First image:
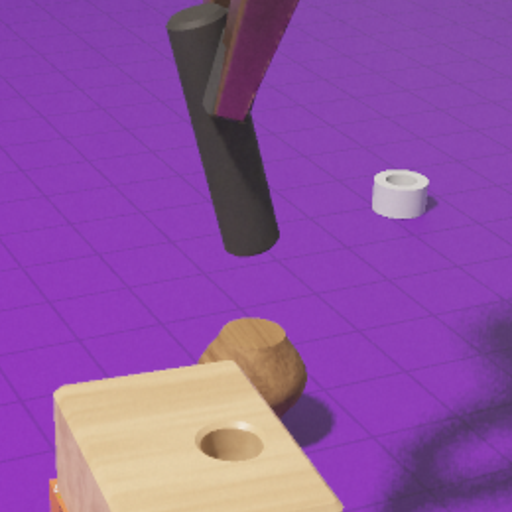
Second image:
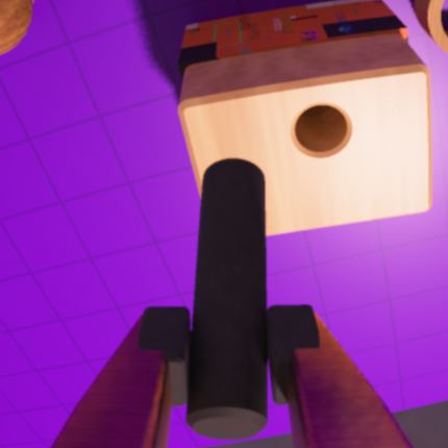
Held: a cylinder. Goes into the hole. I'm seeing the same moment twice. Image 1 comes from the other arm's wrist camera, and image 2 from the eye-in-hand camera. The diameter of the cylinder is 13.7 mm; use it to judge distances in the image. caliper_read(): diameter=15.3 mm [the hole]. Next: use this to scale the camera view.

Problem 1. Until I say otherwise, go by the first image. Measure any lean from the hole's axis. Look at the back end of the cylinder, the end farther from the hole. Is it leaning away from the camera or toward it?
Toward it
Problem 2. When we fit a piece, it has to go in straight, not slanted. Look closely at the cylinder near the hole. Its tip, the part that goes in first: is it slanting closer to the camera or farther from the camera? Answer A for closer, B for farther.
B
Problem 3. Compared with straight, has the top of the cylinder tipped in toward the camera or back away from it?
It has tipped 2 degrees in toward the camera.
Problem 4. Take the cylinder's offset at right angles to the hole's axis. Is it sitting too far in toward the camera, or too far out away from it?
Too far out away from it
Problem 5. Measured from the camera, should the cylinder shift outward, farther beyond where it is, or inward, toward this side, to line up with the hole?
Inward
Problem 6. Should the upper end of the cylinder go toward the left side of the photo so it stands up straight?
No
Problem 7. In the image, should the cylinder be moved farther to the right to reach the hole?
No
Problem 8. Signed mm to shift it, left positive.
3.0 mm
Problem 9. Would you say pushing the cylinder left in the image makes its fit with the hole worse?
No
